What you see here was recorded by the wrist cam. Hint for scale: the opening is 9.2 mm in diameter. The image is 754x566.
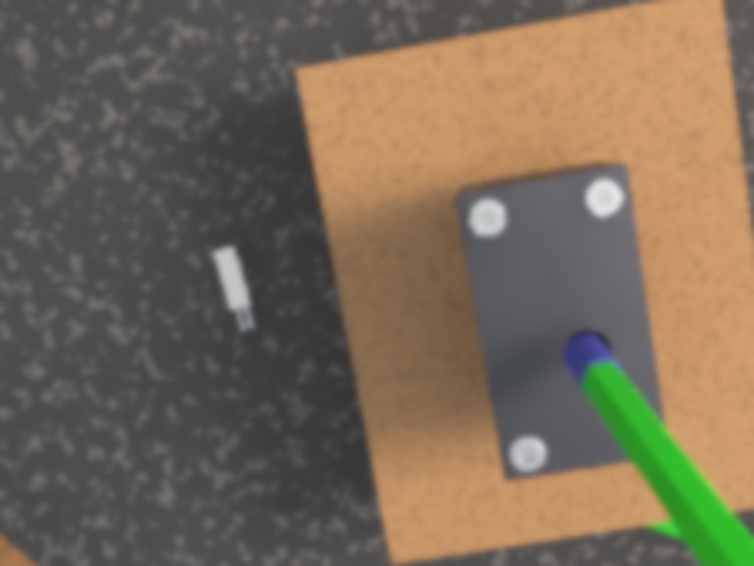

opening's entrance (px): (587, 353)
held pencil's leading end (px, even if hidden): (582, 352)
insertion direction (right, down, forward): [0.04, -0.17, 0.98]
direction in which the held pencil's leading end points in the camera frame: [-0.14, -0.36, 0.92]
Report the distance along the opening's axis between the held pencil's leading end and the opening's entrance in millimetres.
Hard to tell from nearly end-on: roughly 0 to 21 mm. A side view would help.
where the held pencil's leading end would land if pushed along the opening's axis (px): (577, 343)
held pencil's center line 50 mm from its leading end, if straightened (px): (611, 413)
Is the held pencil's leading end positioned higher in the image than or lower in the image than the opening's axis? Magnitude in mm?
higher, 2.0 mm
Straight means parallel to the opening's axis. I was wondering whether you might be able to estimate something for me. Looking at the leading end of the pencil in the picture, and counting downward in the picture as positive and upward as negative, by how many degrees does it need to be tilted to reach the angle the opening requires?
+11°
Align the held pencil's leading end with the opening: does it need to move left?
no
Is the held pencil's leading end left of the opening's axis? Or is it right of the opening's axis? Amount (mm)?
left, 2.0 mm
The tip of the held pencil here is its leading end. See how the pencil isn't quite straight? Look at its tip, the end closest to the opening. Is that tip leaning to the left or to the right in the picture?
Left
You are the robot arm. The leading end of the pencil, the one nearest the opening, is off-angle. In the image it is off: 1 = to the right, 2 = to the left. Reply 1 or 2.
2
